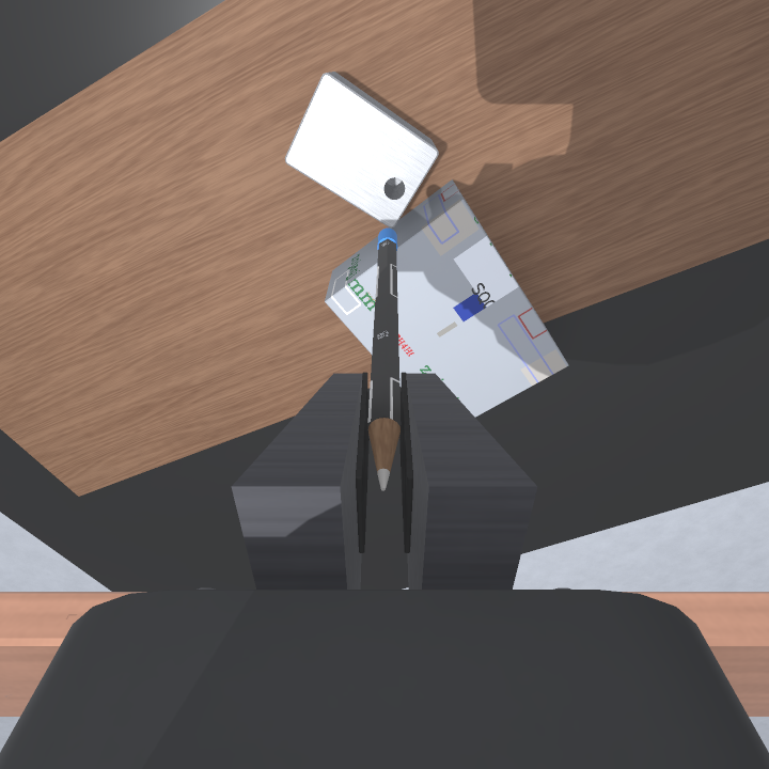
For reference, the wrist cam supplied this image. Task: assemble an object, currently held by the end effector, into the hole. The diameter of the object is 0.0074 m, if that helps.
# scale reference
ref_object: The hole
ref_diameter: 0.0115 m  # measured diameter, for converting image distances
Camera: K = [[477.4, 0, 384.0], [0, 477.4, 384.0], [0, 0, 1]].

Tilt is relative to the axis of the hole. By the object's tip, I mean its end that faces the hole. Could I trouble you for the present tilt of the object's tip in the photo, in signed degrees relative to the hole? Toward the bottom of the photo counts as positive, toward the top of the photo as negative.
-2°
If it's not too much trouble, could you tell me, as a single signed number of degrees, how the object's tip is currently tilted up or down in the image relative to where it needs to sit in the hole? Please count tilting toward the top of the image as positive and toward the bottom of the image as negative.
+2°
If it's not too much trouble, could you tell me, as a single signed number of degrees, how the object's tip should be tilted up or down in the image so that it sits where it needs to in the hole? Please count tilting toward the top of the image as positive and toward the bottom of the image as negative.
-2°
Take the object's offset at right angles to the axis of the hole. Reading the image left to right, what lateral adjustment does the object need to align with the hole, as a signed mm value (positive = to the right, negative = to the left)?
+4.0 mm
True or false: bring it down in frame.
True
